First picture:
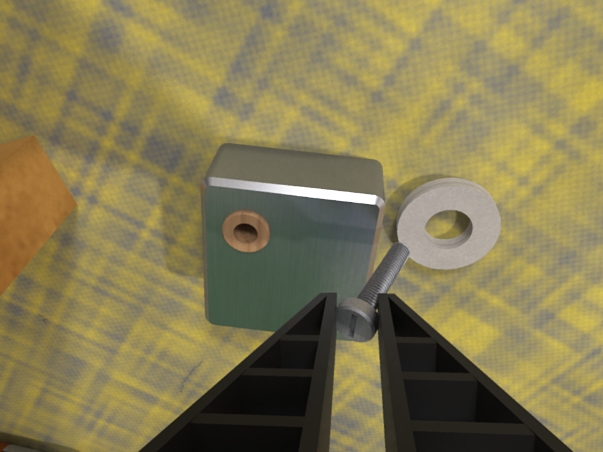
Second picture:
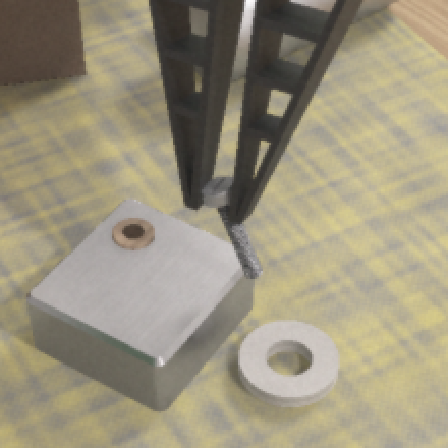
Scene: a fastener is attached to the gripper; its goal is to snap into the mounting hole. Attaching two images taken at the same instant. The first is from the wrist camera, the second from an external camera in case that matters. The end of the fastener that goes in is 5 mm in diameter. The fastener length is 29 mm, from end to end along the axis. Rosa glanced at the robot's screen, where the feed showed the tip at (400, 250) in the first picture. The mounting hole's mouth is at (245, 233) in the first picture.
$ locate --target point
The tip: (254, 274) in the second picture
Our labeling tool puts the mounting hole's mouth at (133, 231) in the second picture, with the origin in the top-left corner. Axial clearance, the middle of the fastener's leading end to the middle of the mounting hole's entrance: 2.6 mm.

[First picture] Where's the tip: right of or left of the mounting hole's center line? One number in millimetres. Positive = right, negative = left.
+39
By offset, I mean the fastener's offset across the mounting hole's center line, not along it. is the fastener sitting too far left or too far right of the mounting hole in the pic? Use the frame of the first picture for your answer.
too far right
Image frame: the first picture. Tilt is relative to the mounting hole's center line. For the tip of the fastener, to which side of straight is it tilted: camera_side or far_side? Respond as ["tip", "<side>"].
["tip", "camera_side"]
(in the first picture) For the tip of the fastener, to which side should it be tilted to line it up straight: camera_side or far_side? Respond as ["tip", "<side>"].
["tip", "far_side"]
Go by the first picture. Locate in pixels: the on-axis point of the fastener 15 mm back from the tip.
(377, 286)
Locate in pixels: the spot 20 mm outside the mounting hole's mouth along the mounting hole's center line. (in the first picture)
(229, 285)
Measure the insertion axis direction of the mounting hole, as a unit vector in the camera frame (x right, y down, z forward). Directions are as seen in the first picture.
[0.08, -0.56, 0.83]
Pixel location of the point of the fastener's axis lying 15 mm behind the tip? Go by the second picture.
(235, 229)
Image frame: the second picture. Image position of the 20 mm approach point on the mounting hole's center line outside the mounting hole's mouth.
(129, 175)
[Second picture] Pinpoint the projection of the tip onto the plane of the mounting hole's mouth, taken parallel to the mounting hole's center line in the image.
(254, 280)
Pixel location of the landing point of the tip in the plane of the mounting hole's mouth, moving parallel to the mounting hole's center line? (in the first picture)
(400, 244)
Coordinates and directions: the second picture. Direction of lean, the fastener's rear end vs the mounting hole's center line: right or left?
Left
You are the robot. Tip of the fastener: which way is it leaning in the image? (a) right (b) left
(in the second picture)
a
